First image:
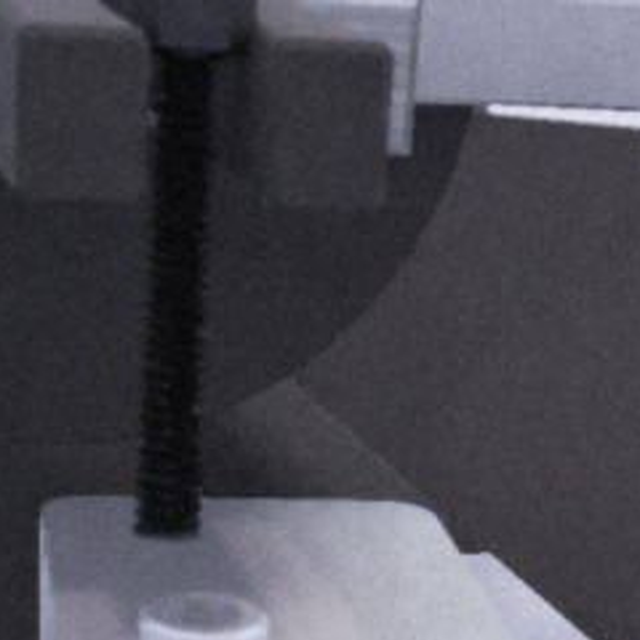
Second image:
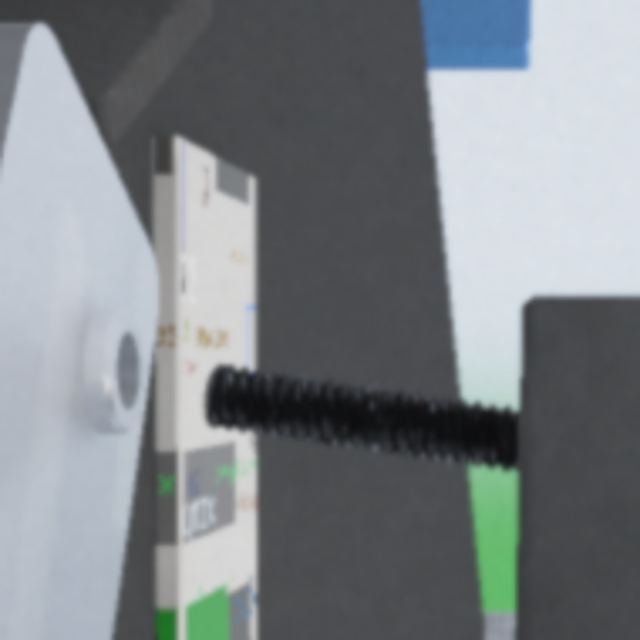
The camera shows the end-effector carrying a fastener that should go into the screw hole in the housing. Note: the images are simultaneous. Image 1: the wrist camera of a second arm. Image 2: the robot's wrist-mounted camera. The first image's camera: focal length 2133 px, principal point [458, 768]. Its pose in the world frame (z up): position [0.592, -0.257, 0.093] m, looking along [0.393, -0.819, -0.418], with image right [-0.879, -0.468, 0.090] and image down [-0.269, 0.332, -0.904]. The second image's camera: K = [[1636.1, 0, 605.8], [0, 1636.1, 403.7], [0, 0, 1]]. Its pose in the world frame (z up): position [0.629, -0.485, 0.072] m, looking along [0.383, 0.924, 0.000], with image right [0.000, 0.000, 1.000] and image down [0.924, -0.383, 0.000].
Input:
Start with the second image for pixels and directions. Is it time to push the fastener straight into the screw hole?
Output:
Not yet. Swing the fastener's back end 8 deg up in the image and 6 deg away from the camera, pivoting on its tip. Shift the fastener 1.8 mm up in the image and 2.2 mm towards the camera. Then slide it straight in.
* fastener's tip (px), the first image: [167, 535]
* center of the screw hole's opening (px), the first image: [204, 612]
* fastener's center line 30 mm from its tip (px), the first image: [185, 88]
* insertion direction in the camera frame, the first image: [-0.09, 0.90, 0.42]
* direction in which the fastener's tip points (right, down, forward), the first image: [-0.08, 0.96, 0.25]
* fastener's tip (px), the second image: [214, 395]
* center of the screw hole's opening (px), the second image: [128, 370]
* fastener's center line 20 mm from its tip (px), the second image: [484, 435]
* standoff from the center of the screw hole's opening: 5.6 mm
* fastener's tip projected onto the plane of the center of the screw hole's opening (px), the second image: [137, 395]
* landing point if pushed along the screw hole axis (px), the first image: [164, 609]
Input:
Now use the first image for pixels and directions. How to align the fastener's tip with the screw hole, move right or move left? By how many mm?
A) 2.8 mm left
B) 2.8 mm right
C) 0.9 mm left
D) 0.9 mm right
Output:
B
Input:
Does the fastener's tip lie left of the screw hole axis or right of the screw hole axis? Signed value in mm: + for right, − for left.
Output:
-2.8
